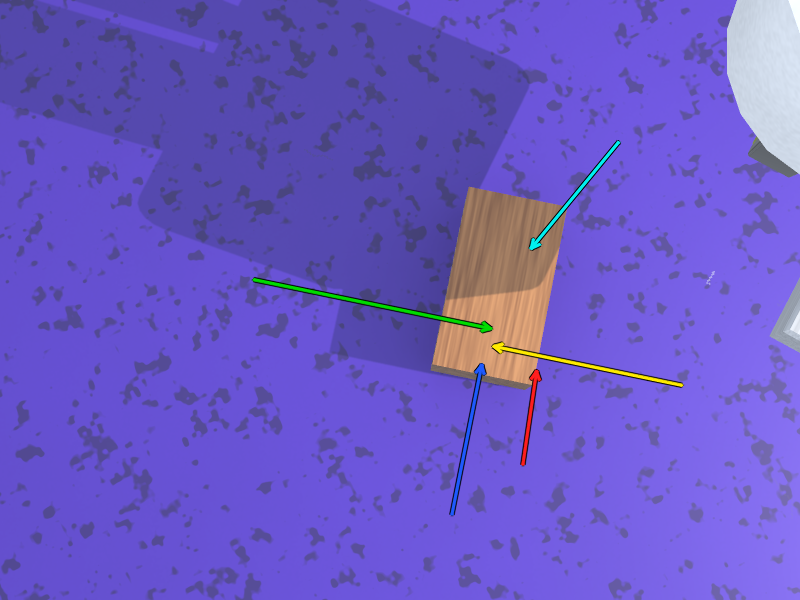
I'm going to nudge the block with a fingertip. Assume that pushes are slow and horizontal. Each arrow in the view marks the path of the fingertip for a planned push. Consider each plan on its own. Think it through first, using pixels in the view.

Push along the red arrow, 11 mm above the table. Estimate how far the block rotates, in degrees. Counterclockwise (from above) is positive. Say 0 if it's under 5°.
Center of mass: (497, 290)
Path: (522, 464) to (536, 371)
Looking along the push, its line passes 11 mm right of the center of mass.
Pushing on the right turns it counterclockwise.
Answer: 10

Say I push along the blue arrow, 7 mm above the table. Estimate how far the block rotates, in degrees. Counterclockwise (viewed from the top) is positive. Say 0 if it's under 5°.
Center of mass: (497, 290)
Path: (451, 514) to (481, 365)
The line of the push goes through the center of mass.
That leaves almost no lever to turn it.
Answer: 0

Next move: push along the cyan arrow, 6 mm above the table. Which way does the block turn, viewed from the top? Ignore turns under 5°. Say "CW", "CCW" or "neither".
Center of mass: (497, 290)
Path: (618, 142) to (531, 248)
The line of the push goes through the center of mass.
That leaves almost no lever to turn it.
Answer: neither
